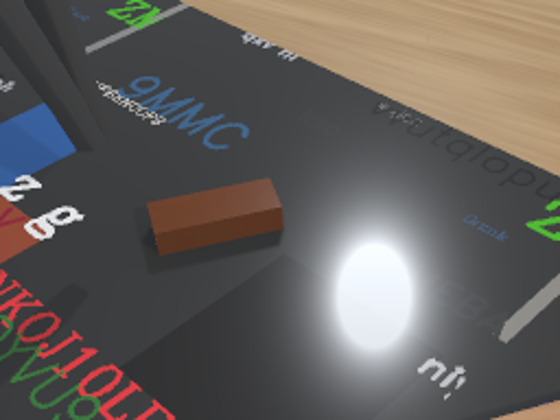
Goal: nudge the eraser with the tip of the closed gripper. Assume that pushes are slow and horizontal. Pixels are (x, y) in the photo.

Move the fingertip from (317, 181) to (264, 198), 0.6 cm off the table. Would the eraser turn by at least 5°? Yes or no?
No
